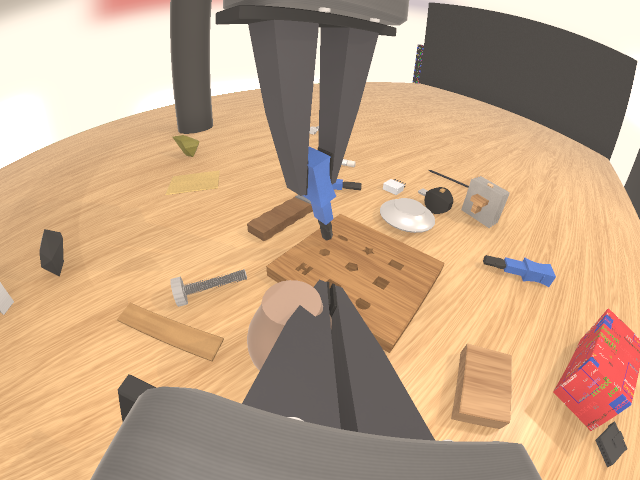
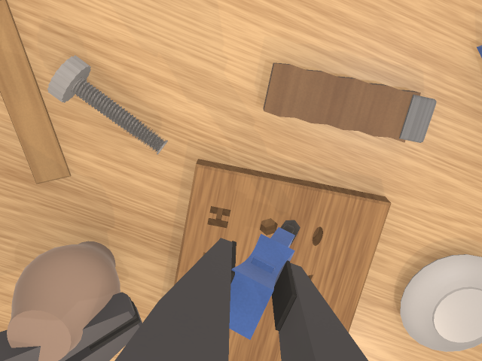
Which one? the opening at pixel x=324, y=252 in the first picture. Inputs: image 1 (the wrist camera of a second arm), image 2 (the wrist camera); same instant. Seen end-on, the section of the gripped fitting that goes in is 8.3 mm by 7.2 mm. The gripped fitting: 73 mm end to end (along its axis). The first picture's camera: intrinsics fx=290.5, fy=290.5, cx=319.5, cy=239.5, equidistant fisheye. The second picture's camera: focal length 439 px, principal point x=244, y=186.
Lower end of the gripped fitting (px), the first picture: x=327, y=236
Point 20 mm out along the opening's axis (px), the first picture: x=326, y=230
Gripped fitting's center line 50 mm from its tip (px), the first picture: x=317, y=186
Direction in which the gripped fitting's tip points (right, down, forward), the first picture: [0.15, 0.61, 0.77]
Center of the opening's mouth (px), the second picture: x=268, y=226
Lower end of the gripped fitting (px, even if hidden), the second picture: x=291, y=227
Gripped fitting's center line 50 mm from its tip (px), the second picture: x=261, y=272
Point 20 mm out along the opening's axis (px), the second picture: x=271, y=245
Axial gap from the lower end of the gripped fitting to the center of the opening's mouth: 7 mm
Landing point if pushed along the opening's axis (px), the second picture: x=289, y=221
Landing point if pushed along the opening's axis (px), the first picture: x=327, y=244
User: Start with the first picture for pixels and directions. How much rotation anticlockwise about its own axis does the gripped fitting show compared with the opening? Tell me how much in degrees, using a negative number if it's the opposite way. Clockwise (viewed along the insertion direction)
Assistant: -9
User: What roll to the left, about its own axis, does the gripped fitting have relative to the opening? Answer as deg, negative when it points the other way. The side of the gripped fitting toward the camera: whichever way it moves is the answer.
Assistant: +9
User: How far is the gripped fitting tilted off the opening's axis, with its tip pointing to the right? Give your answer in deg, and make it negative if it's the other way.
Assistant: +10
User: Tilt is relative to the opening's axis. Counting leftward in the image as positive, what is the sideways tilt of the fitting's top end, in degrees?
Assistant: 10°
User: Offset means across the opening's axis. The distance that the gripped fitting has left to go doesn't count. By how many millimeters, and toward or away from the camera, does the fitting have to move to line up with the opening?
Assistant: 10 mm toward the camera.
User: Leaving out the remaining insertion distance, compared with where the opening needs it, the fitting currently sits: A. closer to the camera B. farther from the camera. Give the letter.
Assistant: B
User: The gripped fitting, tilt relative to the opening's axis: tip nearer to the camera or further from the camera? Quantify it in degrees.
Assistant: Further, 15°
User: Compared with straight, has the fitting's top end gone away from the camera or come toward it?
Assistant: Toward
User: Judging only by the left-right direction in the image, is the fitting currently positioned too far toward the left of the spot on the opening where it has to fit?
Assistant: No
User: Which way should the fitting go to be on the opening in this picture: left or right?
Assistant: left
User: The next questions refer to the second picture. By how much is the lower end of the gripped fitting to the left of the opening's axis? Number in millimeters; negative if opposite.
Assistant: -10
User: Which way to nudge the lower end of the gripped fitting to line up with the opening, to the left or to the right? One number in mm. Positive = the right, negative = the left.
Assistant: -10
